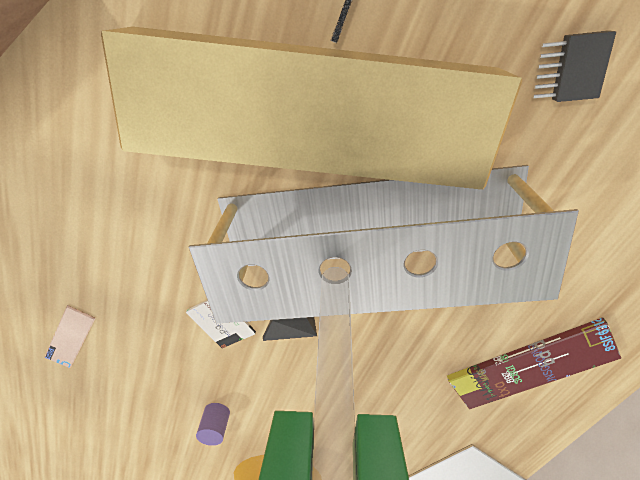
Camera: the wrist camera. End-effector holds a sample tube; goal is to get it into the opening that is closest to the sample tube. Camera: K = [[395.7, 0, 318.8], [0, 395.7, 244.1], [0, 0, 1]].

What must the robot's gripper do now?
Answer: It's lined up and straight, so push it straight in.
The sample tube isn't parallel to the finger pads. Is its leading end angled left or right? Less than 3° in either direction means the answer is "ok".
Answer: ok
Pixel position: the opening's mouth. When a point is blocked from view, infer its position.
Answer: (335, 270)
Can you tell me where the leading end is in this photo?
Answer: (335, 276)
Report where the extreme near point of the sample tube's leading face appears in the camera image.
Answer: (335, 266)
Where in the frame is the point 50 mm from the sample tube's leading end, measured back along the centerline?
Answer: (334, 393)
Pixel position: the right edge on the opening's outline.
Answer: (350, 271)
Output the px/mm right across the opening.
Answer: 2.7
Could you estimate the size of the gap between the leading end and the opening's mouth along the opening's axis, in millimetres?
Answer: 3.7 mm
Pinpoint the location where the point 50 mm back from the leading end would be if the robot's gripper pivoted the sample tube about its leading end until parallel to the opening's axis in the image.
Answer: (334, 393)
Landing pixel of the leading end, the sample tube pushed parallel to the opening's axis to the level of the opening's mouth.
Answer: (335, 270)
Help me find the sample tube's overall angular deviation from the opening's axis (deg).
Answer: 0.1°
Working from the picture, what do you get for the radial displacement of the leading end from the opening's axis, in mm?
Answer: 0.2 mm
